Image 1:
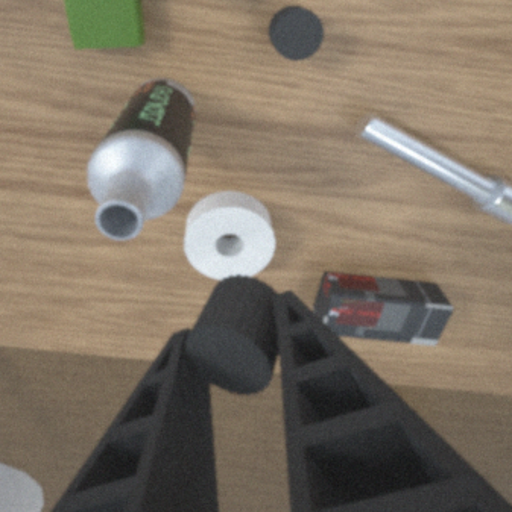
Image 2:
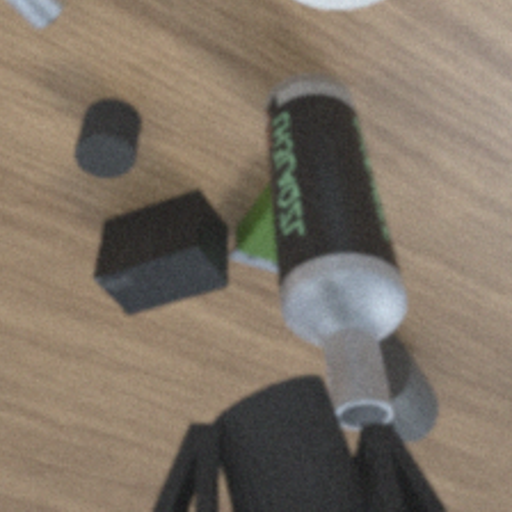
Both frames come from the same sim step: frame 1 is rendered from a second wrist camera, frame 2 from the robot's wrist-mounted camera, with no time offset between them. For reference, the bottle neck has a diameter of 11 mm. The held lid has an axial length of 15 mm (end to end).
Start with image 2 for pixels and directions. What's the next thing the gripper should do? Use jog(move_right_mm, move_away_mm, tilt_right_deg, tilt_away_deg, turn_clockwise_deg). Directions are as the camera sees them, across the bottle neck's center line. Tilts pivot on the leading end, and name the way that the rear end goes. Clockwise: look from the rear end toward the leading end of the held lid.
jog(15.1, 30.0, -16, -13, 0)
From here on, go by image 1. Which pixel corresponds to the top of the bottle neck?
[118, 221]
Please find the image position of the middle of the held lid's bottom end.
[249, 306]
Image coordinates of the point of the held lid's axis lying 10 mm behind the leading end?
[234, 342]
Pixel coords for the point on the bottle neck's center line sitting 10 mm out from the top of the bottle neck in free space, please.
[107, 249]
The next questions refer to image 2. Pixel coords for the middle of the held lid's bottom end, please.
[268, 403]
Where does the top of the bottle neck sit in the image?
[363, 416]
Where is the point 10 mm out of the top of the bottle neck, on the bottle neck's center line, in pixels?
[375, 483]
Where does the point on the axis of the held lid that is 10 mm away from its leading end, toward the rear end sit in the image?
[295, 488]
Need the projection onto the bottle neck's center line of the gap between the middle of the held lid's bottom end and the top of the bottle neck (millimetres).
10.2
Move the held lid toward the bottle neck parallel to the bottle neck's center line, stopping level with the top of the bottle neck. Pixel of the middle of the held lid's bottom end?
[264, 331]
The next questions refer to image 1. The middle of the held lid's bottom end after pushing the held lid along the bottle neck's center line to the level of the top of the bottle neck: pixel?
[246, 275]
